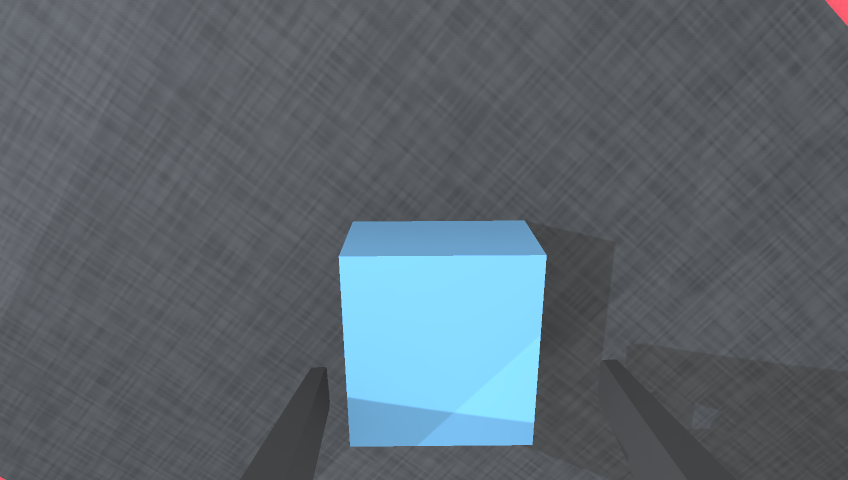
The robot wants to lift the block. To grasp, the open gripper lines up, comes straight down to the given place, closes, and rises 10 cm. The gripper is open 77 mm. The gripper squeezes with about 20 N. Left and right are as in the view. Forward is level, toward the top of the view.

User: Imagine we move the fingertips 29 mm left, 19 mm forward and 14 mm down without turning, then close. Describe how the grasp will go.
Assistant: A finger hits the block on the way in.

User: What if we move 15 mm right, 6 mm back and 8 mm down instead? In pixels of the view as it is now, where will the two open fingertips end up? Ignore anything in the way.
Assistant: [382, 387] and [636, 380]

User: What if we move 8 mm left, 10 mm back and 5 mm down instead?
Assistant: [305, 402] and [562, 395]

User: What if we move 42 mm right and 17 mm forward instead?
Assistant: [476, 331] and [757, 323]
